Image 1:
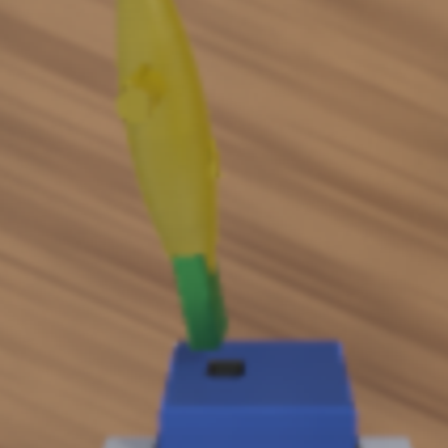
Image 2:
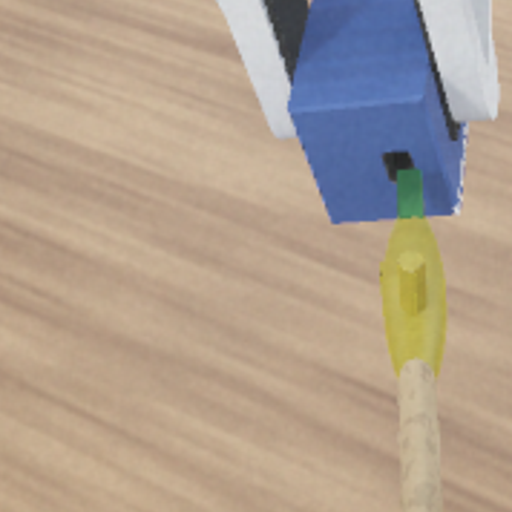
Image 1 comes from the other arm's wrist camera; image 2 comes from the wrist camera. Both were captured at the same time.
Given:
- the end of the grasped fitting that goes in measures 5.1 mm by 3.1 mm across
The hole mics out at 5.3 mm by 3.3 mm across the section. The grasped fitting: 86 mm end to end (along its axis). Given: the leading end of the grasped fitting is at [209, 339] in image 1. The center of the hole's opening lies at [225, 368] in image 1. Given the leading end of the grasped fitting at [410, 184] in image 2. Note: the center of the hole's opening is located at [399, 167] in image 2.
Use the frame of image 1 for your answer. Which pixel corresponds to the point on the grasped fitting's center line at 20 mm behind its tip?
[170, 139]
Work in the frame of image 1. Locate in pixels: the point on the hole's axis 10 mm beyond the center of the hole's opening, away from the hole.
[224, 266]
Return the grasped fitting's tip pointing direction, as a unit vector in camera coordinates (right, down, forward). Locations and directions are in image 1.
[0.16, 0.89, 0.43]
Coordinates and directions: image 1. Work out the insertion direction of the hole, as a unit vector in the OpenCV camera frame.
[0.00, 0.96, 0.28]
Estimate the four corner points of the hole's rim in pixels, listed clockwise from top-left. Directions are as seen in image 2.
[381, 153], [407, 151], [417, 180], [391, 182]
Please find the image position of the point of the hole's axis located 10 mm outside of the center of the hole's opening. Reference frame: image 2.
[391, 228]
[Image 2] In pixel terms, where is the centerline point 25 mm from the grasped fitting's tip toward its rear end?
[415, 322]
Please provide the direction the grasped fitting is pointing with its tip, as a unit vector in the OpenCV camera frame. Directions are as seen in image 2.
[0.01, -0.48, 0.88]
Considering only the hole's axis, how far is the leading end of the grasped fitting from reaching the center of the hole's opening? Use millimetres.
2.8 mm
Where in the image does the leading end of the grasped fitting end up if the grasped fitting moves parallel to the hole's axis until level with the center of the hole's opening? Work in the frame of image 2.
[412, 168]
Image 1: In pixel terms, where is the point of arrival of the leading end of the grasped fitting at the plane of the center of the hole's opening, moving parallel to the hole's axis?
[210, 367]
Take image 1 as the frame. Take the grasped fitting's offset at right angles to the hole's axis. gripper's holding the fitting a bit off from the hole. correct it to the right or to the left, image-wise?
to the right
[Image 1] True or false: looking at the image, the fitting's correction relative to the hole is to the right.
True
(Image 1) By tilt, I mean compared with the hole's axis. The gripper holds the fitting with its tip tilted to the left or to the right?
The tip is tilted to the right.
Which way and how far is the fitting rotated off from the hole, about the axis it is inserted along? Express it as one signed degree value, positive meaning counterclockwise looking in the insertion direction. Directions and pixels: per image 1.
-9.4°
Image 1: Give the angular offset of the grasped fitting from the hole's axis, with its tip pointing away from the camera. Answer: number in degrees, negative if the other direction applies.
9.2
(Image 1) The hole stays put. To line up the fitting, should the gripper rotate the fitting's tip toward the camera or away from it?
Rotate the tip 9.2° toward the camera.
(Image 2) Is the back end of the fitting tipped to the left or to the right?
right
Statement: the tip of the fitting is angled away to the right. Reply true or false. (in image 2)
false
